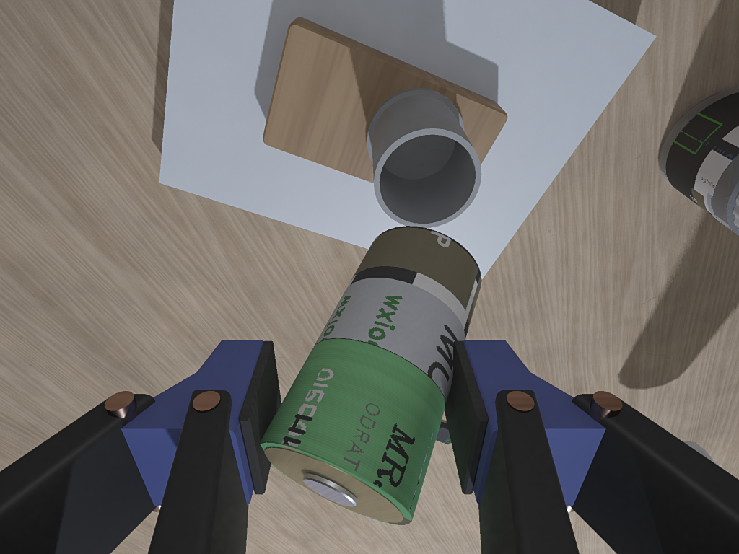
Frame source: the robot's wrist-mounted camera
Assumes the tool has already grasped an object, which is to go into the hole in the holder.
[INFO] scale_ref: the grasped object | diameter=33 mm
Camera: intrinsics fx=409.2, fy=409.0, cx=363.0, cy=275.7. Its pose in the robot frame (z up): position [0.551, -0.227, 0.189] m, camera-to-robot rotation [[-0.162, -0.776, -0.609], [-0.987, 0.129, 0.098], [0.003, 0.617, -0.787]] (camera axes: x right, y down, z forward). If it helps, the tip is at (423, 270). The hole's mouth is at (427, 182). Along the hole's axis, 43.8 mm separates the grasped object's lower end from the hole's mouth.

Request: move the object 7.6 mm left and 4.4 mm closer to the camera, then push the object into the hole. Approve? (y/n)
No. That move goes the wrong way. Tilt the object's rear end 25 deg right and 4 deg closer to the camera, pivoting on its tip. Move the object 7.6 mm right and 4.4 mm closer to the camera. Then push it straight in.
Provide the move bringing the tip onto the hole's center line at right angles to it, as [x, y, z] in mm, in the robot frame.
[5.4, -7.0, 0.0]
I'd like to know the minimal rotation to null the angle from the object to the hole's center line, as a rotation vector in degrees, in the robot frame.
[24, 7, 0]
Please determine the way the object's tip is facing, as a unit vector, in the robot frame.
[0.12, -0.41, -0.90]
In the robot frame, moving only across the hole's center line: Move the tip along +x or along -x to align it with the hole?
+x
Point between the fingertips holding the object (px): (363, 377)
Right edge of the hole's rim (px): (475, 169)
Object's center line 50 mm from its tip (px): (353, 434)
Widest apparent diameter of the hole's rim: 98 px
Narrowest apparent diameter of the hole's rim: 86 px
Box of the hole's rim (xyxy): [379, 134, 475, 223]
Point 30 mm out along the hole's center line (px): (439, 225)
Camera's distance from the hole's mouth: 15.3 cm
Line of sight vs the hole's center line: 27 deg
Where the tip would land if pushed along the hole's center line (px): (409, 198)
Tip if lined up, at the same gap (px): (447, 251)
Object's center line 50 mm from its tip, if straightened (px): (454, 430)
